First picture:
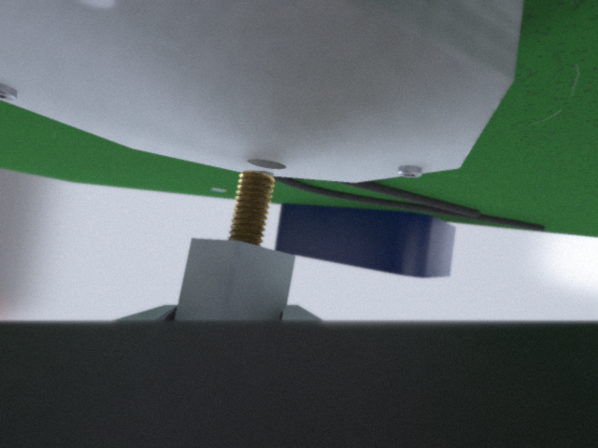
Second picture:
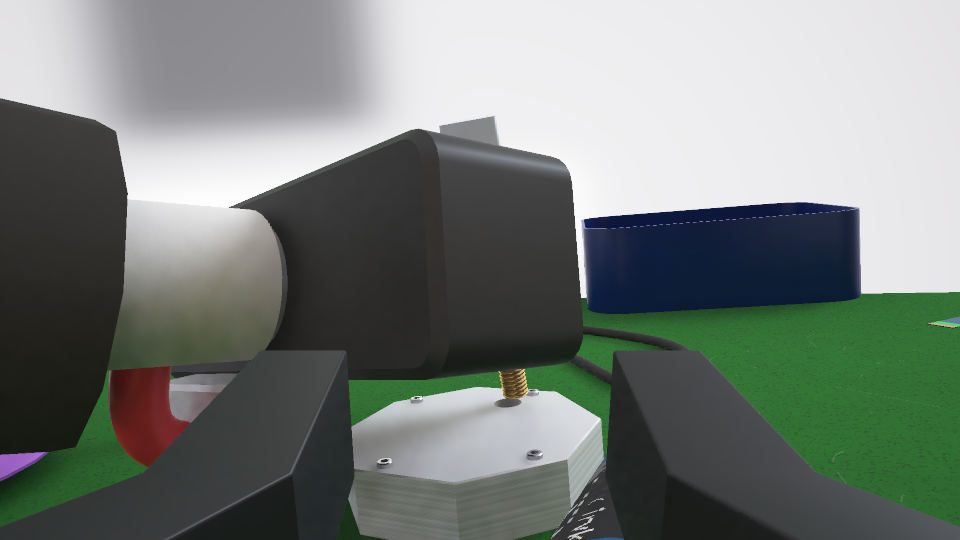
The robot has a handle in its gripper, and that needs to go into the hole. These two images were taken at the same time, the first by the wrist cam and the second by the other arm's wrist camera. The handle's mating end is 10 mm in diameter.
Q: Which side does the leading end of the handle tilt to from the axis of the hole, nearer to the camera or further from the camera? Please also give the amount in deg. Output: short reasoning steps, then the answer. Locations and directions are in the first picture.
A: If it were straight, the handle would be seen about 81° from end-on
It's seen about 73° from end-on
Its back end leans 81 - 73 = 8° nearer to the camera, so its leading end points further from the camera
So: Further, 8 degrees
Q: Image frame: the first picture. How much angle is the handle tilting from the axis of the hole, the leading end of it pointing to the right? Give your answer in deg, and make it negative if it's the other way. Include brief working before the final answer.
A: Leading end at (257, 176)
30 mm back along its center line: (237, 283)
If it were straight, that would be at (242, 283)
The difference has a component of 4.8 px to the left
At about 3.75 px/mm, that's 4.8 / 3.75 = 1.3 mm
Its back end leans asin(1.3 / 30) = 2° that way, so its leading end points to the right
So: +2
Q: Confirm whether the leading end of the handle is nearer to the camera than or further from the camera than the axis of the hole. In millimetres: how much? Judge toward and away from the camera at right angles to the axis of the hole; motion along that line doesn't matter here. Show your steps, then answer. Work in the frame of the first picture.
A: The first picture: leading end at (257, 176), hole at (267, 164)
The second picture: leading end at (515, 394), hole at (507, 402)
Let g be the gap along the axis, d the offset away from the first picture's camera, and s the offset to the right in the first picture
s ≈ -2.0 mm
In the first picture it looks 3.6 mm out along the axis: 0.98 g + 0.2 d = 3.6
In the second picture it looks 3.4 mm across the axis (right is positive): 0.79 d - 0.62 s = 3.4
Solving: g = 3.1 mm, d = 2.7 mm
So: Further, 2.7 mm
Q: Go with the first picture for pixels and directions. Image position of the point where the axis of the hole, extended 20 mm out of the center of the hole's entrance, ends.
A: (256, 237)
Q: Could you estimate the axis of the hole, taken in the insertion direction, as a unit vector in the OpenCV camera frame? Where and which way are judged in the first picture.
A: [0.14, -0.99, 0.03]
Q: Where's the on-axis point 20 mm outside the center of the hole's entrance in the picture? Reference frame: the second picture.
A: (503, 351)
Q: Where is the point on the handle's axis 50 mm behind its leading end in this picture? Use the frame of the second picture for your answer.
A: (494, 269)
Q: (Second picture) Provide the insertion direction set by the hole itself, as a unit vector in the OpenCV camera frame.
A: [0.09, 0.99, 0.12]
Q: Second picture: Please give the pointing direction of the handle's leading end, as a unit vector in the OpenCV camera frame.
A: [0.17, 0.96, 0.24]
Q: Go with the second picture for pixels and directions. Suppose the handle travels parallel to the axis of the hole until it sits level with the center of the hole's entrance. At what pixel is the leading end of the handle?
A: (516, 402)
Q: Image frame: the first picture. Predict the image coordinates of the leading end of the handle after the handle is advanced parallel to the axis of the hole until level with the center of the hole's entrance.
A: (259, 165)
